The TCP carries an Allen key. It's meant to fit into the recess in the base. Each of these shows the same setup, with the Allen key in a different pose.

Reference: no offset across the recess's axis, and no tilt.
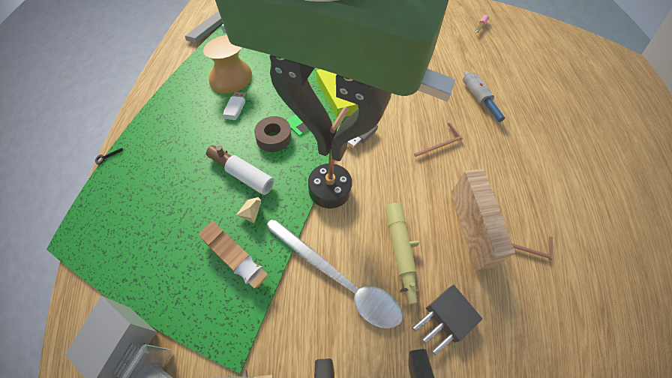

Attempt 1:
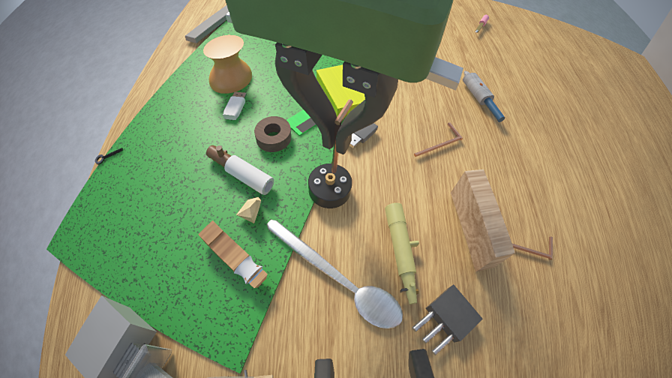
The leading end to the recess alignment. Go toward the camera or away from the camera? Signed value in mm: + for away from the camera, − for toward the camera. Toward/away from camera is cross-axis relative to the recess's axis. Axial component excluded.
-2
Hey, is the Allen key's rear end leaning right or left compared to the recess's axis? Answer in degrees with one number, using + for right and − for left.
0
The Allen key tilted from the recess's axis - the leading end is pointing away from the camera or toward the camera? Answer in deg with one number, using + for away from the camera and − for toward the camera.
-1

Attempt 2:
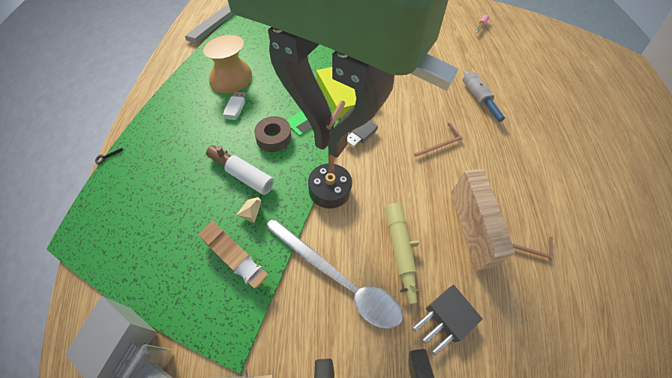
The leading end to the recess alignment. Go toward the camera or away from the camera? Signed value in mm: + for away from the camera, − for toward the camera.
1
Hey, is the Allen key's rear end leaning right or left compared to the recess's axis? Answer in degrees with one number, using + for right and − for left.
-3
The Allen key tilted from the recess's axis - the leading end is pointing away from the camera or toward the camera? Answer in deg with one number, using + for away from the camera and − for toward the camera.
4

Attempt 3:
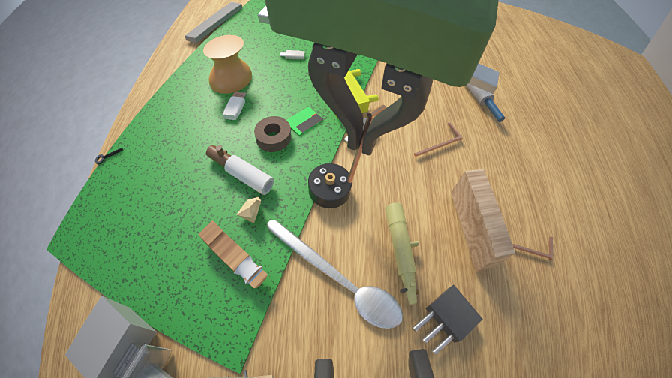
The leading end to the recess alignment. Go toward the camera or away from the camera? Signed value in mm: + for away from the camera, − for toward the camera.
8
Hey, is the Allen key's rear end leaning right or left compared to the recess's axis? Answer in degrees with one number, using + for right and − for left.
8
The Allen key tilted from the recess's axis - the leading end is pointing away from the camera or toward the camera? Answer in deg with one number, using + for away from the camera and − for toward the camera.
-20

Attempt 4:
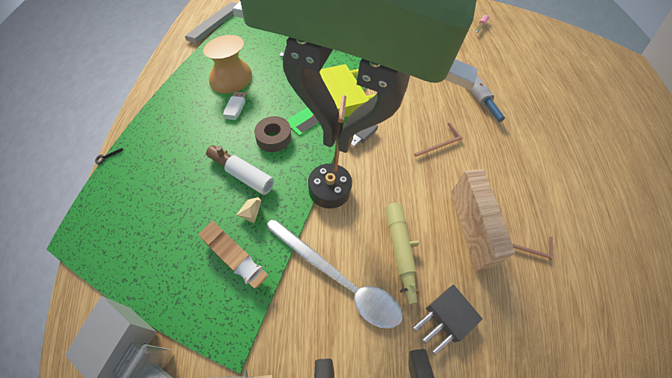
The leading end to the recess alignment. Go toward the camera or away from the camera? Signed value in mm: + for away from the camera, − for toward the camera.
-1
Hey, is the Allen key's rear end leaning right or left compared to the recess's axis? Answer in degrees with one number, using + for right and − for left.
1
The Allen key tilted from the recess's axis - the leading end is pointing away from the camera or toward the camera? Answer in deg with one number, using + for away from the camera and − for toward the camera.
-1

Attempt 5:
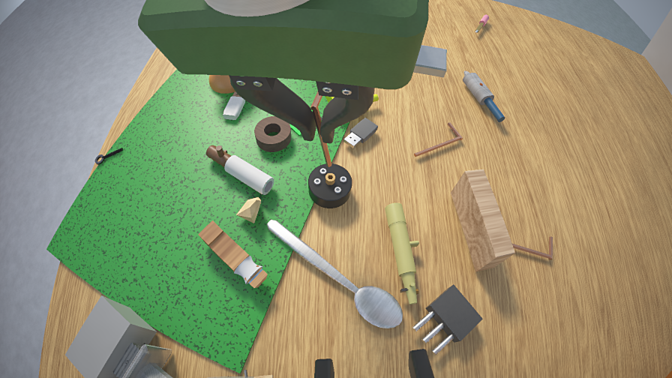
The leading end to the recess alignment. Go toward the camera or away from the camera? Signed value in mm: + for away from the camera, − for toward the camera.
3
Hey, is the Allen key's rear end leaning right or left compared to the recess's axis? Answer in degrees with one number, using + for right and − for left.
-11
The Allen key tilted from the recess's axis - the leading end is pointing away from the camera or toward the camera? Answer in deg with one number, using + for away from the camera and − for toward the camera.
-3

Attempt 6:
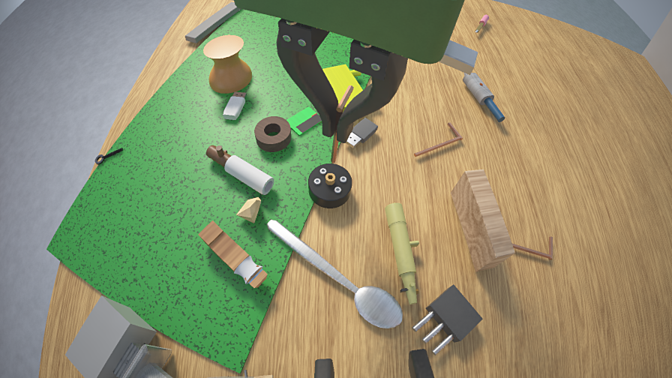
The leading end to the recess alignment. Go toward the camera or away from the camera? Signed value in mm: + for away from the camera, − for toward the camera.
-3
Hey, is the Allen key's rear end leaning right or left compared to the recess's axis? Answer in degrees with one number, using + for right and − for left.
2
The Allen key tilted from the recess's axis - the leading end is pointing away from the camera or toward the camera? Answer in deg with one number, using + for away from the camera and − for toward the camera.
1

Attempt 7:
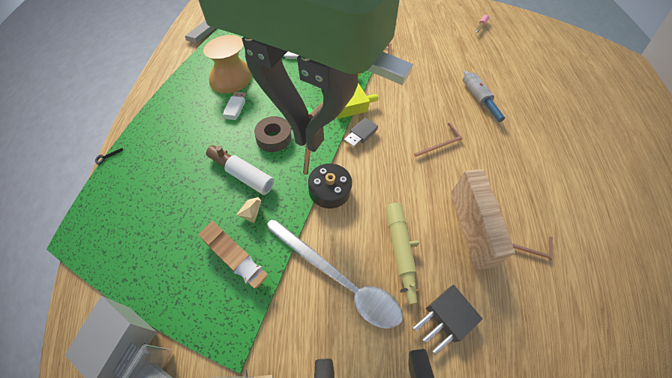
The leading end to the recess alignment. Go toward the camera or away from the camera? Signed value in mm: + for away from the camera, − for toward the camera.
-2
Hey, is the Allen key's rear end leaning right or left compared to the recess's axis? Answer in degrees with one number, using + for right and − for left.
6
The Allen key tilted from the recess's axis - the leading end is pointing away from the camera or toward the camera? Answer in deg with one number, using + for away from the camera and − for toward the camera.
-9
